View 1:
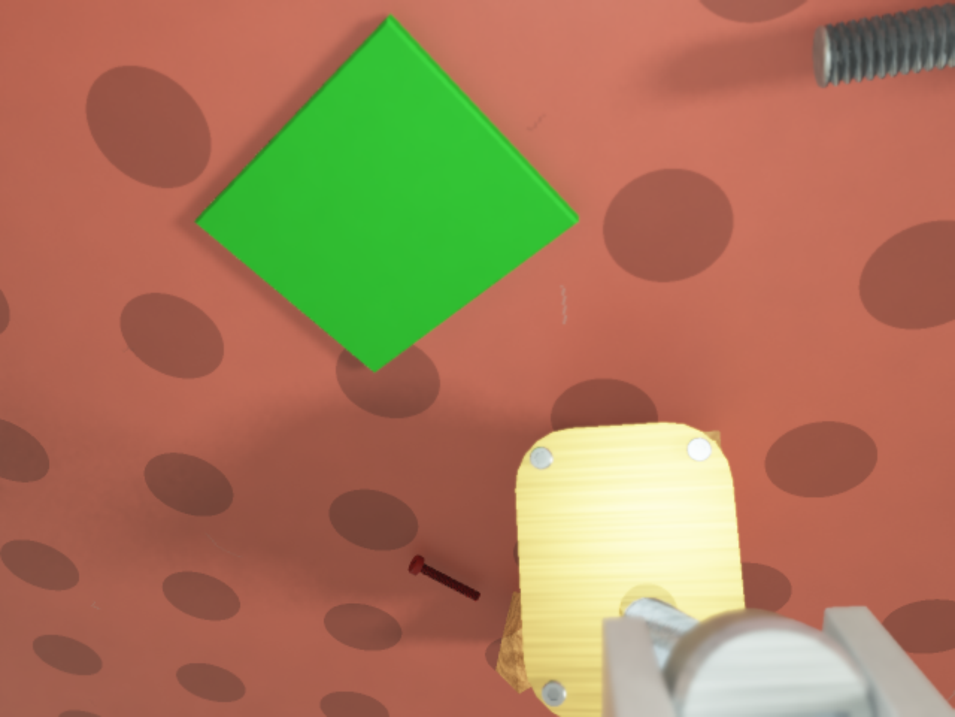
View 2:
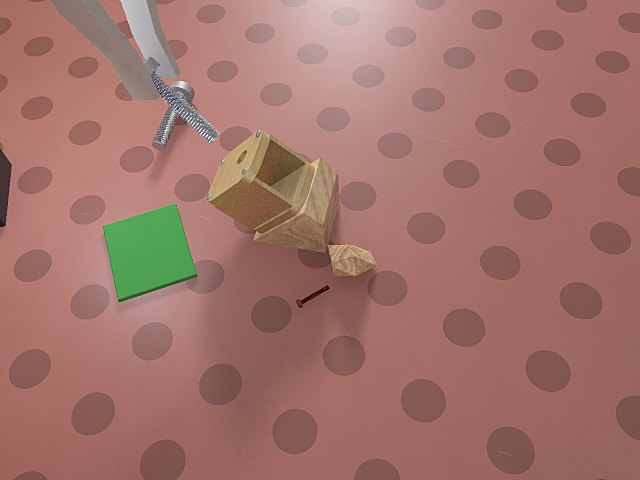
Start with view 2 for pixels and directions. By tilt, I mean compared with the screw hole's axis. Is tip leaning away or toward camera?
toward
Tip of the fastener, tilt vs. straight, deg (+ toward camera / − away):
6.5°
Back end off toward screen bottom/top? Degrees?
Toward screen top, 10.0°
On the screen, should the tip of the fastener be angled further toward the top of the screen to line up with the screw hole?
Yes
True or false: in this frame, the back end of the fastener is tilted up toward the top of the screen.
True
